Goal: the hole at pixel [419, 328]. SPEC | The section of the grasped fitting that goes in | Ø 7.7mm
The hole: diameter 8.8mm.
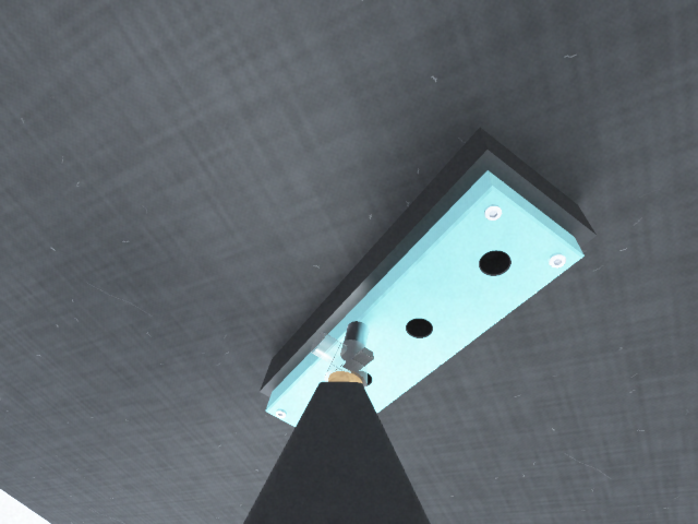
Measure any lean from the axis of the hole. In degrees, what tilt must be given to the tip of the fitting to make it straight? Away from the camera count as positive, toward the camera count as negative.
+6°
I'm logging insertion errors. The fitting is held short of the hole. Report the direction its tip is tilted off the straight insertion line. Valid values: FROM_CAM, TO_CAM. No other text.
TO_CAM
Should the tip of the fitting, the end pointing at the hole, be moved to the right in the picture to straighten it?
No
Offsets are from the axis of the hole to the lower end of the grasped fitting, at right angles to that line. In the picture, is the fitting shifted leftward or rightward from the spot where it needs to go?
It's shifted leftward.
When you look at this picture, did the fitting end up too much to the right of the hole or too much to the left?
left
